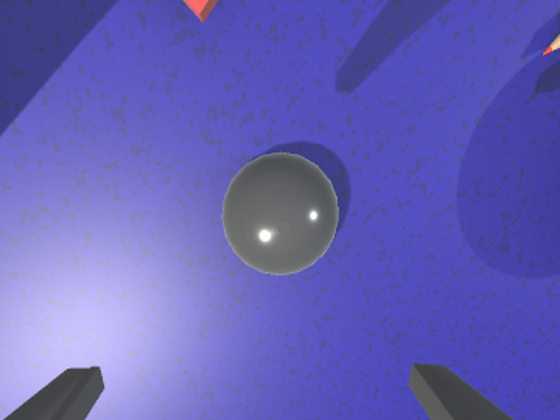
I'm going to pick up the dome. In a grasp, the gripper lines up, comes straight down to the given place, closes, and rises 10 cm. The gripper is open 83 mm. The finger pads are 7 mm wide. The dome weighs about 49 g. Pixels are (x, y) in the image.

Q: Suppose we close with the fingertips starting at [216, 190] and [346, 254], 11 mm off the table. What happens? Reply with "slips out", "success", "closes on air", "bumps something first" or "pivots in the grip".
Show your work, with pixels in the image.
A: Way in: clear.
The fingers overlap it by 23 mm from their tips.
Width at the pads: 63 mm
Once gripped, the pads press on it about 20° from head-on.
Weight: about 49 g
Center of mass: [281, 220], 1 mm horizontally from the middle of where it's gripped
The pads can hold that.
Answer: success
